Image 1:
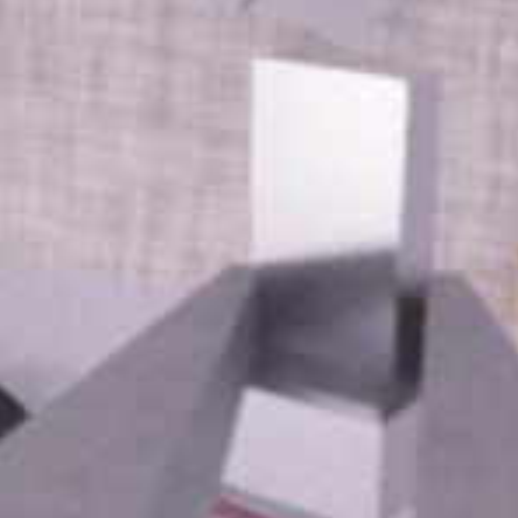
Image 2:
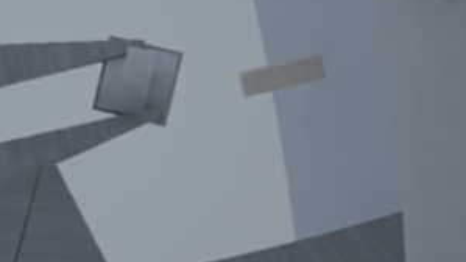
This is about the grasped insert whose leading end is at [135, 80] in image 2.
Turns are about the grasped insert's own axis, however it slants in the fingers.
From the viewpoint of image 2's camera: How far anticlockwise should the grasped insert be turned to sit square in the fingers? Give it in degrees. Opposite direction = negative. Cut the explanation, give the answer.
27
